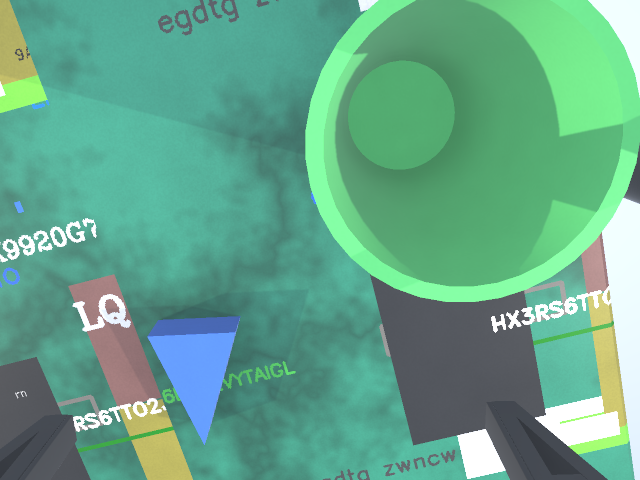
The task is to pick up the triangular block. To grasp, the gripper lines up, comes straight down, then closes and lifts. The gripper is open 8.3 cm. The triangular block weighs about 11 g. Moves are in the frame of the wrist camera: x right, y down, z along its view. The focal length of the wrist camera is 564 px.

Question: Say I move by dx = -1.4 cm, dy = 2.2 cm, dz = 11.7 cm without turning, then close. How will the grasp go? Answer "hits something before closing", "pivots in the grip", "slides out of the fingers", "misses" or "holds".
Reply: holds

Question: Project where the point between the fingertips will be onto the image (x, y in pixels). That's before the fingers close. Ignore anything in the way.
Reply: (266, 383)

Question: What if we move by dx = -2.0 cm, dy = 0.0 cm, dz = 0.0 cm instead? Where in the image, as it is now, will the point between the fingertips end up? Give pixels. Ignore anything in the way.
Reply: (179, 420)

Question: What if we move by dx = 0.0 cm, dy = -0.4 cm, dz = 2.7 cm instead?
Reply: (287, 369)
